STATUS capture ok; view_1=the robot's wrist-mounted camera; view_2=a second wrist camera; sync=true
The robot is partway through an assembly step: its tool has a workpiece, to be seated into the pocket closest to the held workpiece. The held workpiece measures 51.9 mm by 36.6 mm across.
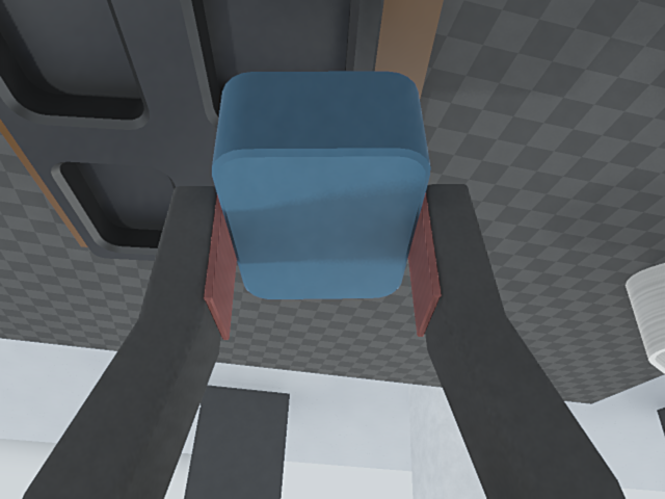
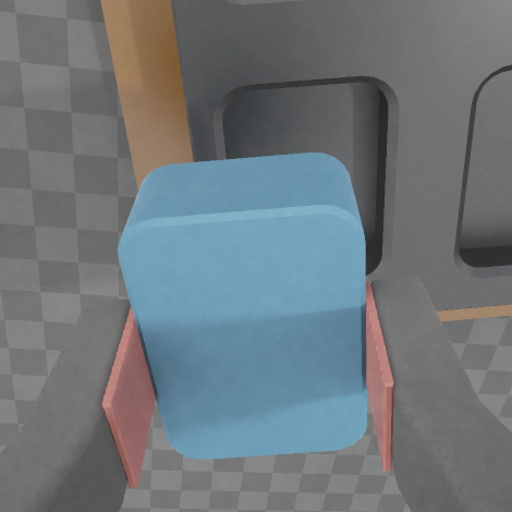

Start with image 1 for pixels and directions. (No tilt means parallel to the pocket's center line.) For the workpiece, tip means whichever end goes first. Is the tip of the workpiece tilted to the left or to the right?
The tip is tilted to the left.

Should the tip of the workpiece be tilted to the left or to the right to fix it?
The tip should be tilted to the right.

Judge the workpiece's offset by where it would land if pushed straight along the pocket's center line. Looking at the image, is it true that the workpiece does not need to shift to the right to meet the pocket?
Yes

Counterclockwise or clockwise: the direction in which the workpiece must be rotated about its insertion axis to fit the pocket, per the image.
clockwise

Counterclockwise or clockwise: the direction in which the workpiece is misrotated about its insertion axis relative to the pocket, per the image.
counterclockwise
